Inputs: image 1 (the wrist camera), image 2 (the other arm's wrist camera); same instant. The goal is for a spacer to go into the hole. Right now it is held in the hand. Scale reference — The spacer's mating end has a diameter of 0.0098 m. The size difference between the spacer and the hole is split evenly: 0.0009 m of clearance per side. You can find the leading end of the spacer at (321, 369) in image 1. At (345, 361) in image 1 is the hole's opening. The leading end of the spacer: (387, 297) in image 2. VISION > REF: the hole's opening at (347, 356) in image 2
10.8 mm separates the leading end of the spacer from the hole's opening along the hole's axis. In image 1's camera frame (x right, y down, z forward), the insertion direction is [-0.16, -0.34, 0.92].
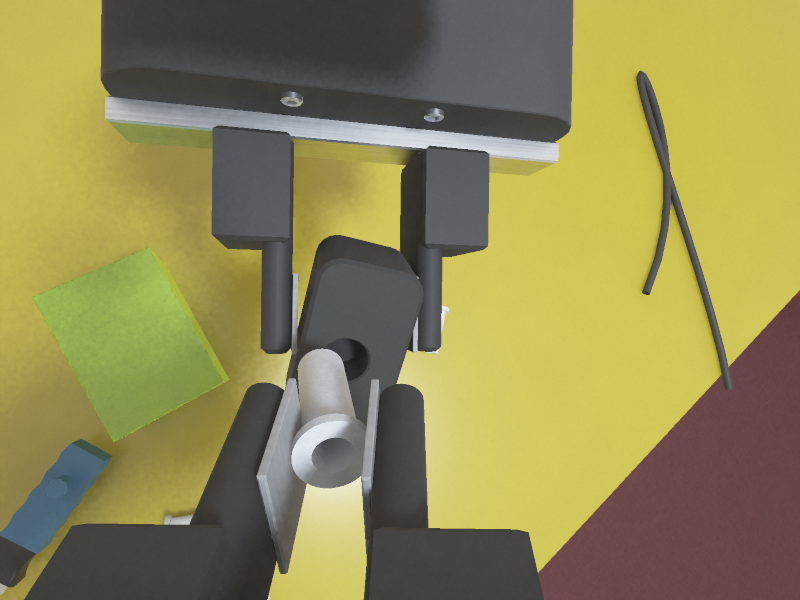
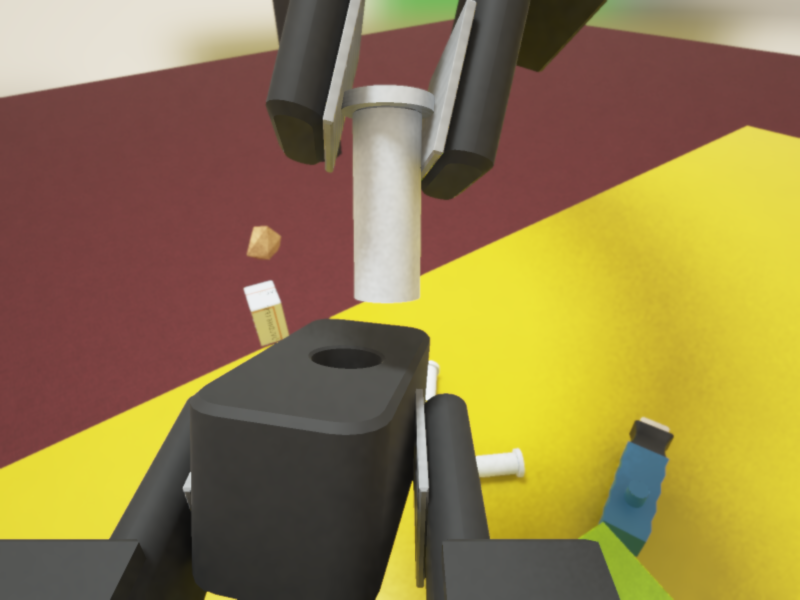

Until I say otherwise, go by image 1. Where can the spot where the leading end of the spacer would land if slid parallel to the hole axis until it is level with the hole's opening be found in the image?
(320, 347)

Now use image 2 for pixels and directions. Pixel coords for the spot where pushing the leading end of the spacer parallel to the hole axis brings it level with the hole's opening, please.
(382, 365)

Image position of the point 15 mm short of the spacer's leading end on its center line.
(387, 194)

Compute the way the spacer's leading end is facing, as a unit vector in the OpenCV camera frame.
[0.00, 0.99, 0.17]

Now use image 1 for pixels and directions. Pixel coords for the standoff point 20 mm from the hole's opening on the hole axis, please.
(350, 407)

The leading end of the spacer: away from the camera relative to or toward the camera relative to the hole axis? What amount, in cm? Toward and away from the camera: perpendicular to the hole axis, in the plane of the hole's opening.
Toward, 0.43 cm

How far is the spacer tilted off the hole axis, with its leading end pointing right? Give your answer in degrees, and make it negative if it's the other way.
-3

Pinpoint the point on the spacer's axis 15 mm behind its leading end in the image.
(326, 408)

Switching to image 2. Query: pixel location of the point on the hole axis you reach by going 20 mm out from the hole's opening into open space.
(353, 231)

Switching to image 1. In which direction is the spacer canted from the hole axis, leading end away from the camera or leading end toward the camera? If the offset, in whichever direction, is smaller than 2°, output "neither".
neither

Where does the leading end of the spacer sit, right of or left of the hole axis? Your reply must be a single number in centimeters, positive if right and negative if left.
-0.55
